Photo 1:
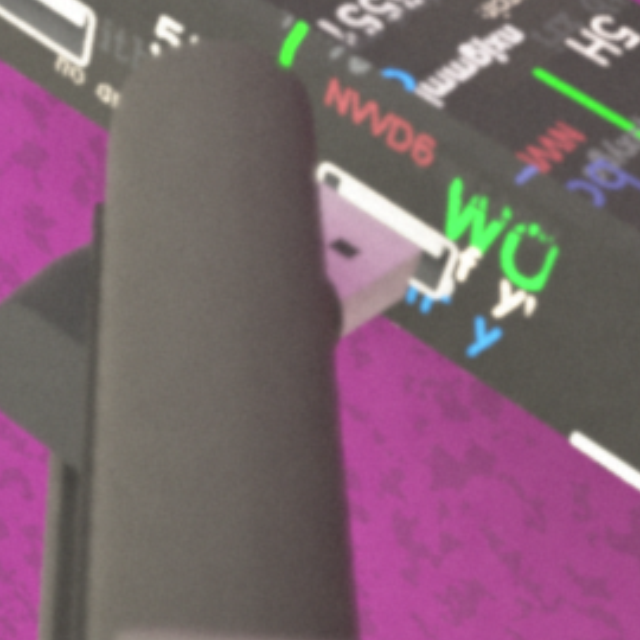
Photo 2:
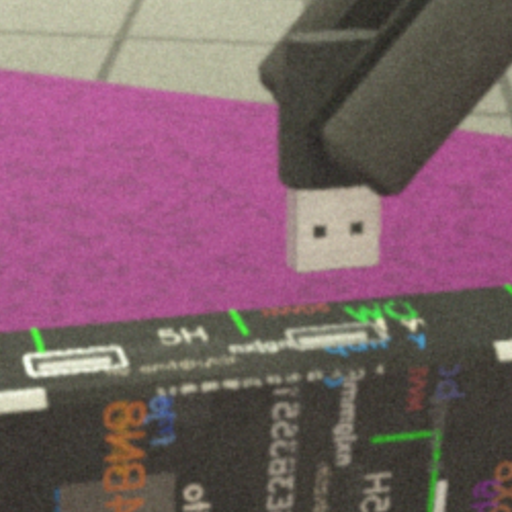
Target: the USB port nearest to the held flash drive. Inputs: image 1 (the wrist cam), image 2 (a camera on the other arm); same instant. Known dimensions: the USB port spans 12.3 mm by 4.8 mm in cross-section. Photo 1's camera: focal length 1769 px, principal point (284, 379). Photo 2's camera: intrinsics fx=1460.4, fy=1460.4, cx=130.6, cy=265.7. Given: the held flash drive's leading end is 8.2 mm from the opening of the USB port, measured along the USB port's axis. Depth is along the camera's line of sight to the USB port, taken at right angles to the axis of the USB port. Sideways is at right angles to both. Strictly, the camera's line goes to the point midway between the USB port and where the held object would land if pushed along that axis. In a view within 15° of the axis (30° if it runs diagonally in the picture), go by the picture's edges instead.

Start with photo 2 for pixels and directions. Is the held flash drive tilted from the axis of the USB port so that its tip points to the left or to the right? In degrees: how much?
4 deg right
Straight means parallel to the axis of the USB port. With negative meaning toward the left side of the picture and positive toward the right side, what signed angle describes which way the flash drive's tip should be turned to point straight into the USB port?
-4°
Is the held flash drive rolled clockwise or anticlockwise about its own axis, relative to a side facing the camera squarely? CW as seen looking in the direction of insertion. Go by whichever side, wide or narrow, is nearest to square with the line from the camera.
Anticlockwise
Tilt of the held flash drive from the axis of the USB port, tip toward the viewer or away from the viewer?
Toward
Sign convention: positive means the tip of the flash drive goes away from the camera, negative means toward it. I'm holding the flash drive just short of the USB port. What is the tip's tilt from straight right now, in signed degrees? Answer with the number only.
-7
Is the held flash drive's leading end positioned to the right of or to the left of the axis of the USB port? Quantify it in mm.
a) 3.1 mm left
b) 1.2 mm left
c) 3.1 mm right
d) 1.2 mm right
b
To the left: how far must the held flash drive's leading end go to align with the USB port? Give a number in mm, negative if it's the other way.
-1.2
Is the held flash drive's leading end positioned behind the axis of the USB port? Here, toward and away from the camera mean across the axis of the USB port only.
Yes
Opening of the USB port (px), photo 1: (381, 230)
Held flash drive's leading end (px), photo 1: (347, 229)
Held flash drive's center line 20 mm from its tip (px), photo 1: (180, 325)
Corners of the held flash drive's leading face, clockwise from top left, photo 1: (292, 160), (425, 248), (404, 298), (274, 210)
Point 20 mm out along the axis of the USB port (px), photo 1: (224, 351)
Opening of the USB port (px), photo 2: (335, 335)
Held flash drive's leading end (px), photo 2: (332, 265)
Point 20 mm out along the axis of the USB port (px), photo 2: (346, 201)
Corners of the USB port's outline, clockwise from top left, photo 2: (287, 332), (371, 324), (384, 339), (298, 348)
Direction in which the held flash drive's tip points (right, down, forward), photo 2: [0.03, 0.95, 0.30]
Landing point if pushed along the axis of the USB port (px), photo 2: (328, 317)
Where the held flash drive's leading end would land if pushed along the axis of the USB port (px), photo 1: (409, 183)
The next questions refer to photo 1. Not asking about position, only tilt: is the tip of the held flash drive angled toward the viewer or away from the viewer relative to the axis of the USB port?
Away
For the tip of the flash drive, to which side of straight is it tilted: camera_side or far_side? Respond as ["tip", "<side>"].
["tip", "far_side"]
